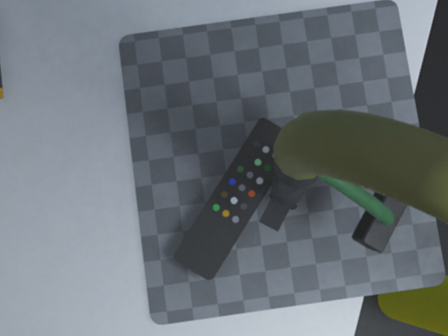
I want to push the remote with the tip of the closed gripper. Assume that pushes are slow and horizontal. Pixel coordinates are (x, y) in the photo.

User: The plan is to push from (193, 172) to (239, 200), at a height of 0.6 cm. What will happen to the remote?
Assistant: It slides along with almost no turn.
